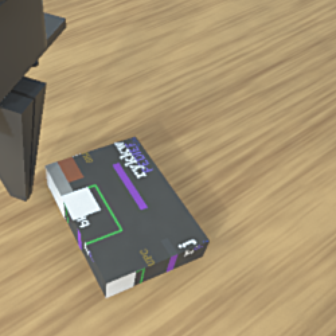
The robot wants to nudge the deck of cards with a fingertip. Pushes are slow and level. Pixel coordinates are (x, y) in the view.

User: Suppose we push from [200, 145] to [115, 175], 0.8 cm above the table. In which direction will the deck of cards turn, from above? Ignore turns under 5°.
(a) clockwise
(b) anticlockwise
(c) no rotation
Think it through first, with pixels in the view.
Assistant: In the view, it goes mostly left.
The center of mass is at [121, 210].
The push's line passes above the center of mass.
Pushing left, above the center of mass, turns it counterclockwise.
Answer: b
